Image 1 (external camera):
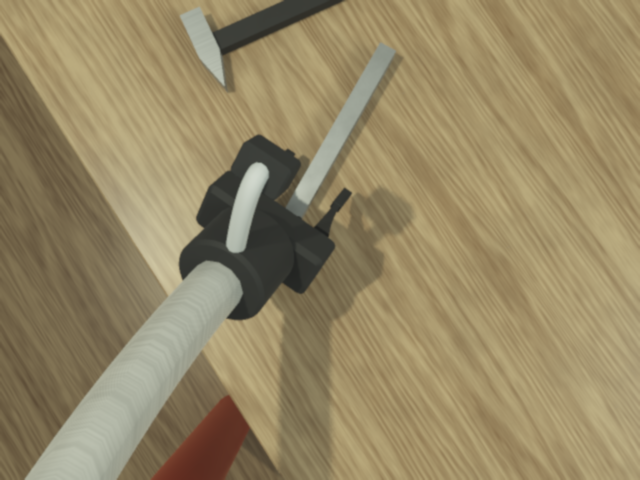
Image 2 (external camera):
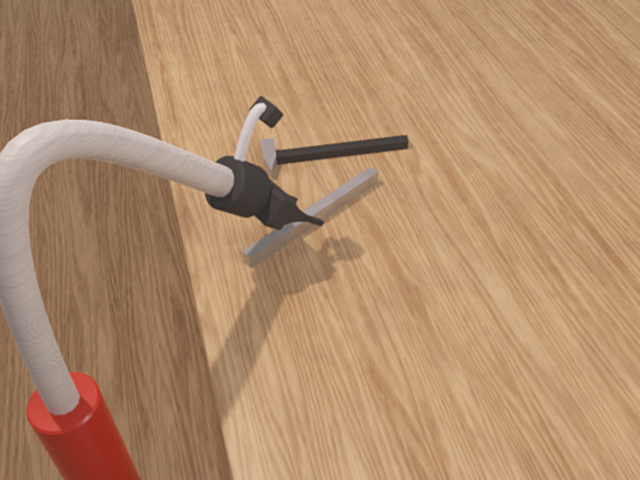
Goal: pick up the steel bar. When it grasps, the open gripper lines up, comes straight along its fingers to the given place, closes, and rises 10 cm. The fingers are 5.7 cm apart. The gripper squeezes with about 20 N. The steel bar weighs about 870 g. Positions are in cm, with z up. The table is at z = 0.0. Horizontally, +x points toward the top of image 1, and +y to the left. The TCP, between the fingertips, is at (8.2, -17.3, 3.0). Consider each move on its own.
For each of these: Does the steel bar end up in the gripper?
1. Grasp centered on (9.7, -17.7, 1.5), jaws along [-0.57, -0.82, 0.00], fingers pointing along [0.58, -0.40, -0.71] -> Yes.
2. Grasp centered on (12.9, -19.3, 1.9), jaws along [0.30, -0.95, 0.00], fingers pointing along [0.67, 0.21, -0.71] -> No.
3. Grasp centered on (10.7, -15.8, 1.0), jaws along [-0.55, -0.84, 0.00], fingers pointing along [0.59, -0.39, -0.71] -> No.
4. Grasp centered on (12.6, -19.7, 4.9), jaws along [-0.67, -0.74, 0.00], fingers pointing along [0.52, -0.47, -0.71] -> No.
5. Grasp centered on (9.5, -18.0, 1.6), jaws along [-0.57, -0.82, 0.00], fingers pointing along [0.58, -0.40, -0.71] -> Yes.
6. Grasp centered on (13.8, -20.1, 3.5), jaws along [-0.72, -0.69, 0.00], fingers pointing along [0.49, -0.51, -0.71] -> No.
